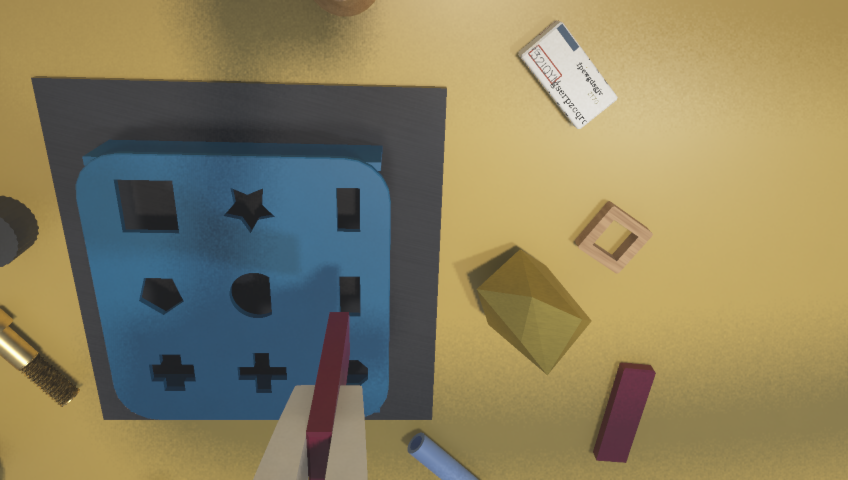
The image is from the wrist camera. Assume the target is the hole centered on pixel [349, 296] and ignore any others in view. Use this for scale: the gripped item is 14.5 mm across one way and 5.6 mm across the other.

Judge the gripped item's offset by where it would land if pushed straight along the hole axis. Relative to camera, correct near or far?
Far
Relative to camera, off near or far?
Near
